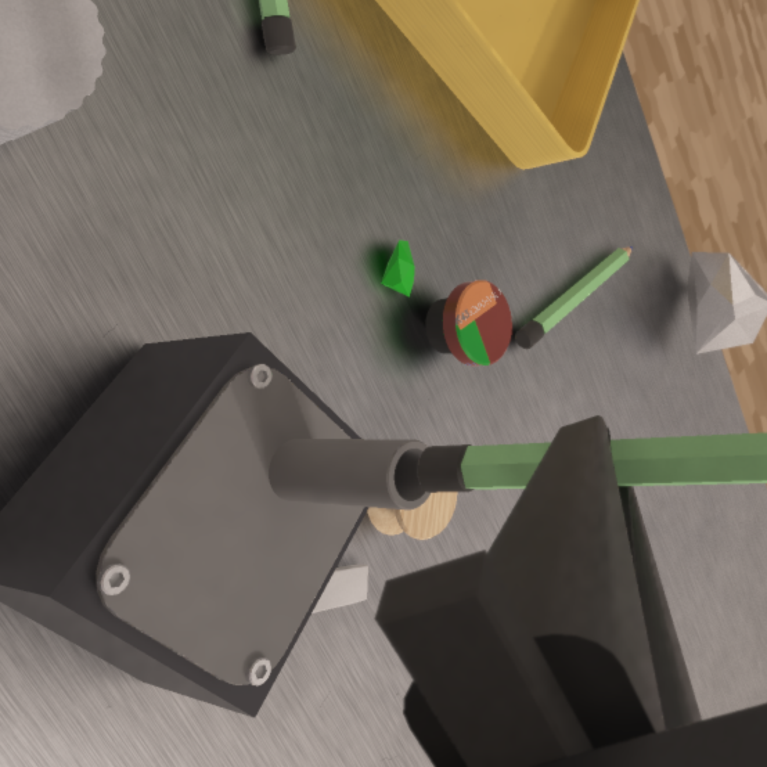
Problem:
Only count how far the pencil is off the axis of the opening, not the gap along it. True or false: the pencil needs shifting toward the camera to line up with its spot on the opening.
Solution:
False

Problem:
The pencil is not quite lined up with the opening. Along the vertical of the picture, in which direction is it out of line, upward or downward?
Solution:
Upward

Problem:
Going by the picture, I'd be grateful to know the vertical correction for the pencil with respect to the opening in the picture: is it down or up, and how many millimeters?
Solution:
Down, 1 mm

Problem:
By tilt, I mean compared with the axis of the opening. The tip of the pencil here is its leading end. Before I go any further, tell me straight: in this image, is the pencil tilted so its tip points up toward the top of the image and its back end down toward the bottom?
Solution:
No

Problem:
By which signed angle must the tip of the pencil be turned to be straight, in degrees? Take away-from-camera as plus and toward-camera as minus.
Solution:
+11°

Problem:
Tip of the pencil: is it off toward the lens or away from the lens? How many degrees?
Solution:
Toward the lens, 11°
